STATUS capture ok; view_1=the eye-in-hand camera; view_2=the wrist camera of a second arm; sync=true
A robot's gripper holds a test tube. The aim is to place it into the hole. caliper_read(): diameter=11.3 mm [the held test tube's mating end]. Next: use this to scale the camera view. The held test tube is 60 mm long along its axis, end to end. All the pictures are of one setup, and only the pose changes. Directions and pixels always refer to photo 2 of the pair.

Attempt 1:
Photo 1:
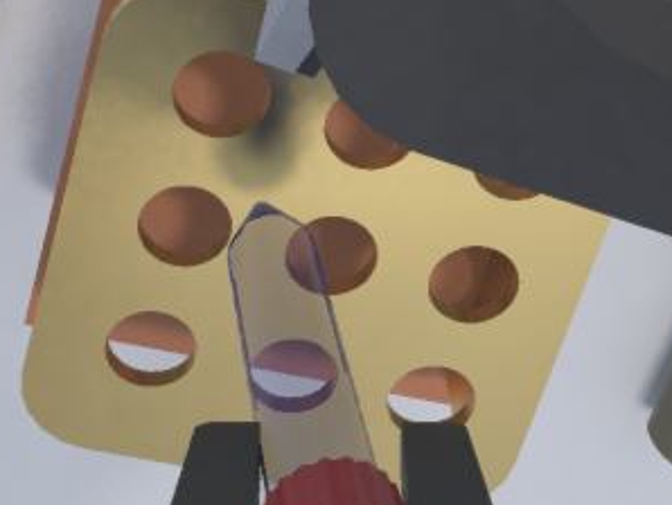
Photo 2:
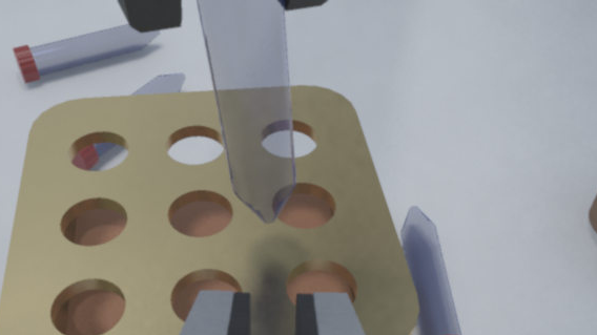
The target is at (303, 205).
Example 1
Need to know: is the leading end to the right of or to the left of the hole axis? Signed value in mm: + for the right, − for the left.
-7
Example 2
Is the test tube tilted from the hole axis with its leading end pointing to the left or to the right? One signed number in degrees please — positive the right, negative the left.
5
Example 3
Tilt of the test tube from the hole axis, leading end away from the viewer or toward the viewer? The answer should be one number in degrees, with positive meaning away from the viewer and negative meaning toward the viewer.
4
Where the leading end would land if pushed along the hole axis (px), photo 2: (268, 243)

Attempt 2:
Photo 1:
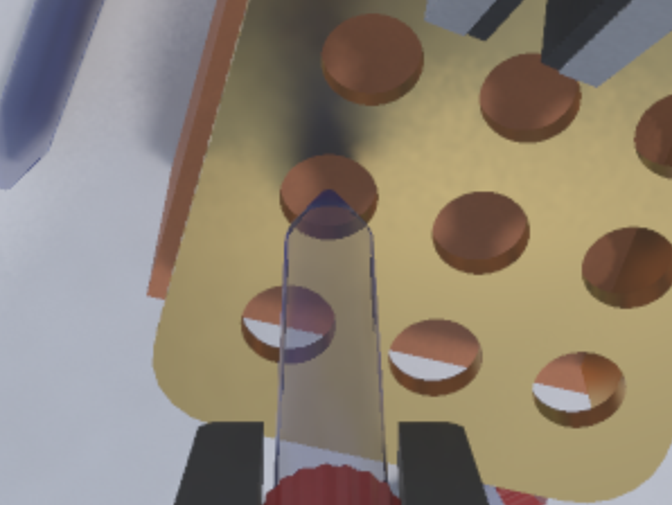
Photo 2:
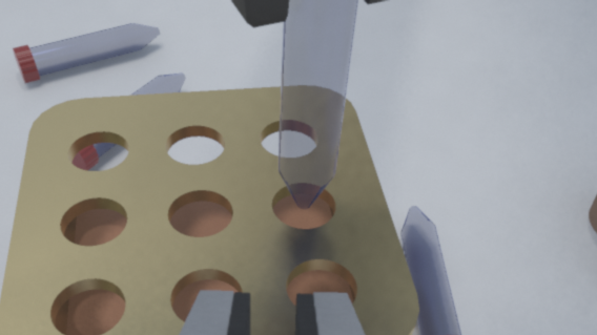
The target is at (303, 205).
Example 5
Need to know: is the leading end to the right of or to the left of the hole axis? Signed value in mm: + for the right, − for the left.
0
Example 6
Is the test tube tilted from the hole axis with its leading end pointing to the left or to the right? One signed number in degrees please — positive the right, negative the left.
0
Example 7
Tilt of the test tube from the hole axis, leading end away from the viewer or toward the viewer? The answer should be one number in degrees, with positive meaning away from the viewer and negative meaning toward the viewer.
0
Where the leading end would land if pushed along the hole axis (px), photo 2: (303, 205)

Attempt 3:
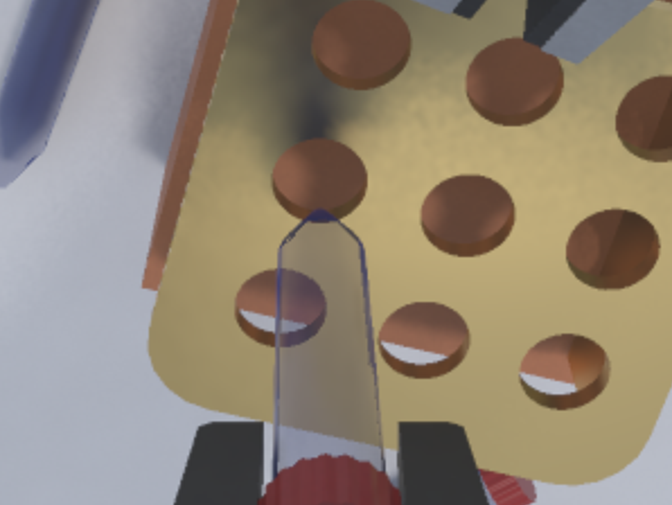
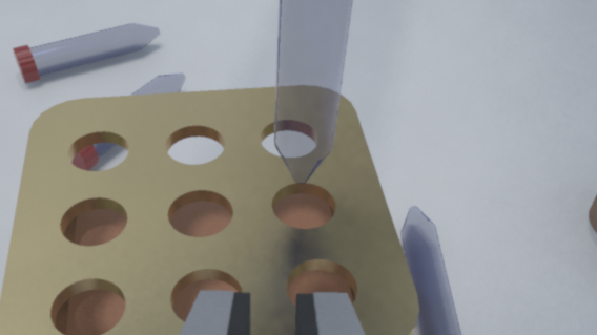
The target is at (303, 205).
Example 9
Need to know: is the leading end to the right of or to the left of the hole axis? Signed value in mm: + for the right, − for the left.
-1
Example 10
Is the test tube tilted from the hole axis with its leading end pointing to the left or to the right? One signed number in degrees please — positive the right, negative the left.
0
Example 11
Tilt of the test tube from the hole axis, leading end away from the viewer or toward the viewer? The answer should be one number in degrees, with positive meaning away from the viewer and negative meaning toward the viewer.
2
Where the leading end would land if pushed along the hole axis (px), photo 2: (299, 197)

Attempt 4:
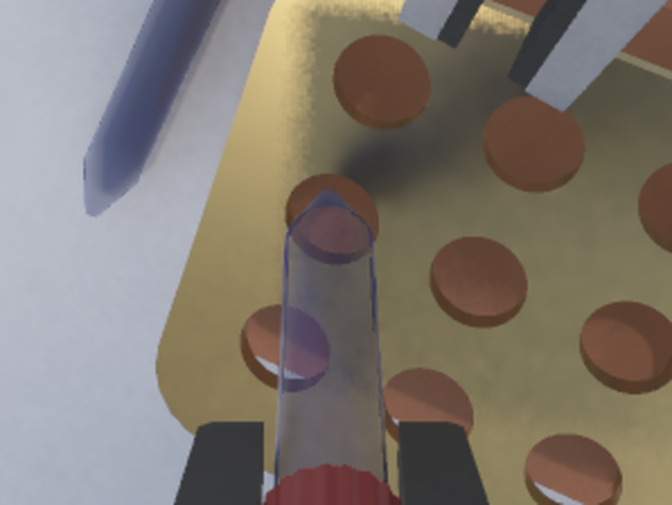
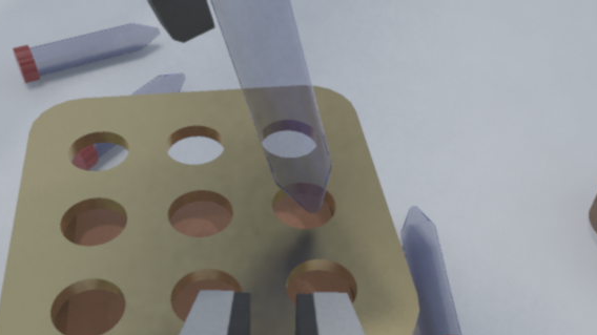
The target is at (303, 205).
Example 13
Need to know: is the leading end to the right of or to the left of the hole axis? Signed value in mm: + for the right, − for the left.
2
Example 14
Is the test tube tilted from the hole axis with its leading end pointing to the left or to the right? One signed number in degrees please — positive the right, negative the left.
16
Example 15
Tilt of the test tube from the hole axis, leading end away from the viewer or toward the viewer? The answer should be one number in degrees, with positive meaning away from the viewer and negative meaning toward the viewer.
-1
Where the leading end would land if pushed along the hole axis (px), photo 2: (312, 221)

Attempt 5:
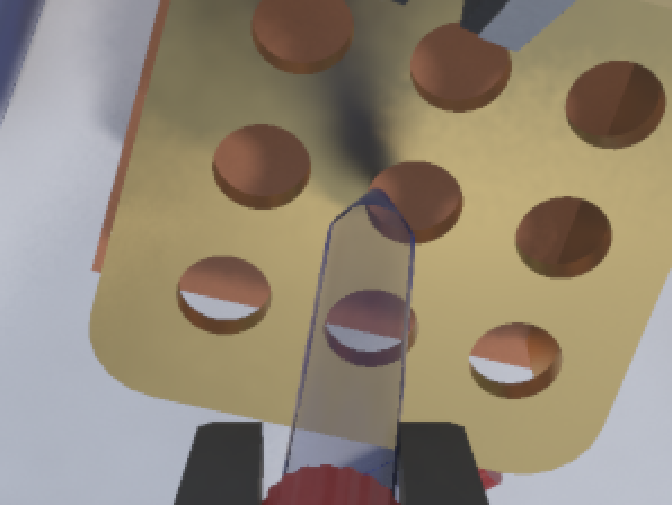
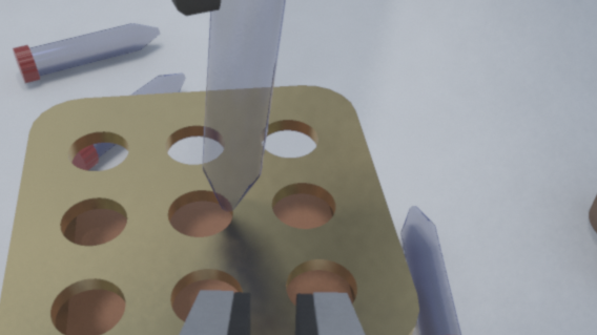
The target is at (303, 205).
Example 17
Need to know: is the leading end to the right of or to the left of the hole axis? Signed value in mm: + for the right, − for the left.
-15
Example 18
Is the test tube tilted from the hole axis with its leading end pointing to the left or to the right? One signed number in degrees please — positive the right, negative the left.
-6
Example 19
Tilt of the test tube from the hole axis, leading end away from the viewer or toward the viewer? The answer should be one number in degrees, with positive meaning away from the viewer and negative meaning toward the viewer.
-3
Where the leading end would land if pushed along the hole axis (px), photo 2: (228, 214)
